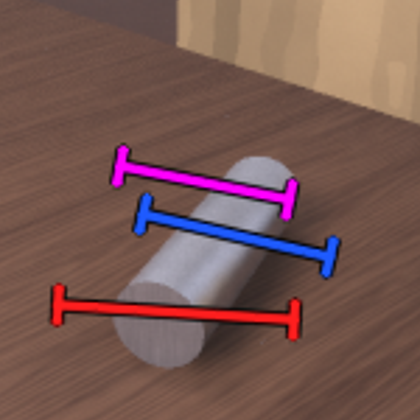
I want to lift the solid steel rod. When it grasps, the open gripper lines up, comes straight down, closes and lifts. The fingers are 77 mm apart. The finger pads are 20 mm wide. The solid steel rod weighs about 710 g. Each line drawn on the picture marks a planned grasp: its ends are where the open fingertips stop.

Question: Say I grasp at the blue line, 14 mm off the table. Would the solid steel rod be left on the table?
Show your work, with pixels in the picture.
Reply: Open fingertips: (143, 214) and (329, 257)
Way in: clear.
The fingers overlap it by 18 mm from their tips.
Width at the pads: 32 mm
Once gripped, the pads press on it head-on.
Weight: about 710 g
Center of mass: (216, 251), 19 mm horizontally from the middle of where it's gripped
The pads can hold that.
Answer: No.
